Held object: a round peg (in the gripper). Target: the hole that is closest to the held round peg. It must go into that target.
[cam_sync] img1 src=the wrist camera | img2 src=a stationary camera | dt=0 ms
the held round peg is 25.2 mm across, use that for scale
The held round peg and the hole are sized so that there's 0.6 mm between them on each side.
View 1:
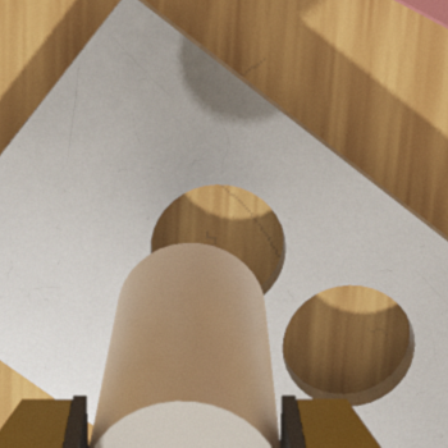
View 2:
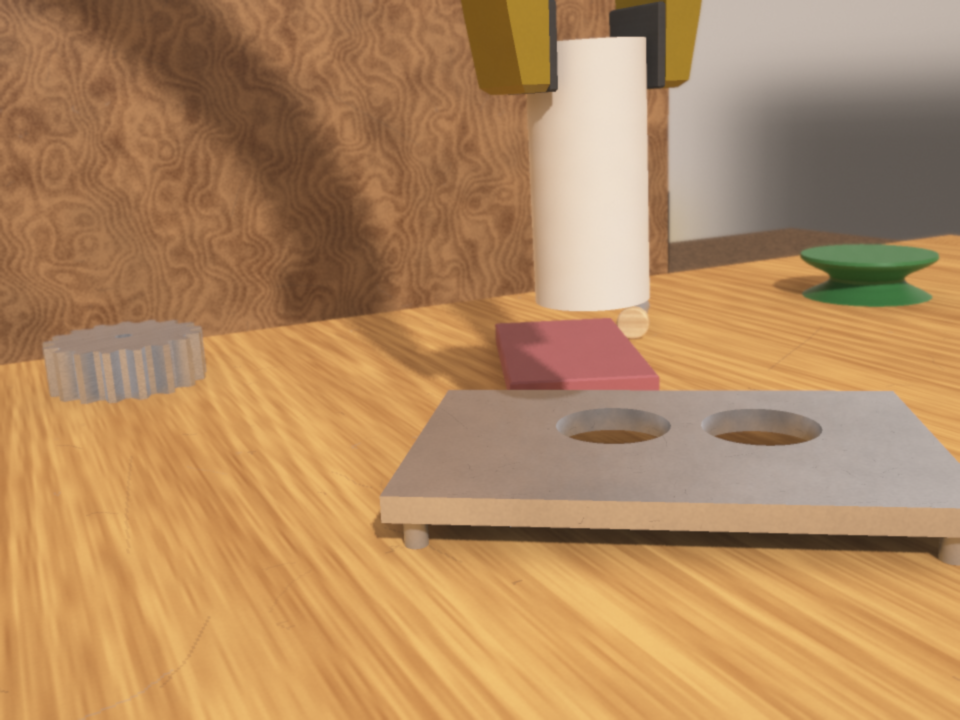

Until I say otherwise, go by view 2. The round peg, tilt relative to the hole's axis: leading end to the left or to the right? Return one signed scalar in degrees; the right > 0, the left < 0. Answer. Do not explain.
1
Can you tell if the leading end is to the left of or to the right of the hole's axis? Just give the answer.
left
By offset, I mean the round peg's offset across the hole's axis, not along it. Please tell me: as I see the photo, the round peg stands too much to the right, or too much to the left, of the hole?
Too much to the left
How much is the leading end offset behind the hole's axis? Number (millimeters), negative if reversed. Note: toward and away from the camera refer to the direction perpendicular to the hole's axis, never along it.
-3.1
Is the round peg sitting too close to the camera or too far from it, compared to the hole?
Too close
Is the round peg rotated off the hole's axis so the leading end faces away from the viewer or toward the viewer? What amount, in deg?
away, 1 degree
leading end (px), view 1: (191, 312)
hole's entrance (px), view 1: (218, 249)
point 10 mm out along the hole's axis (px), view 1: (219, 268)
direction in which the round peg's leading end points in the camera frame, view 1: [0.02, -0.27, 0.96]
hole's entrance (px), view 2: (612, 425)
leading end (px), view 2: (592, 298)
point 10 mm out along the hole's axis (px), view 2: (612, 383)
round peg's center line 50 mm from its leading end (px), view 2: (585, 64)
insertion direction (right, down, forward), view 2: [0.04, 0.97, 0.25]
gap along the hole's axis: 30.7 mm
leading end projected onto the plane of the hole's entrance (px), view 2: (593, 429)
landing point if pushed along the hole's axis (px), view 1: (190, 249)
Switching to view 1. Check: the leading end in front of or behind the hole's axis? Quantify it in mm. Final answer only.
in front, 0.4 mm
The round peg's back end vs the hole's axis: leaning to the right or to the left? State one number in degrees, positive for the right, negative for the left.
-1
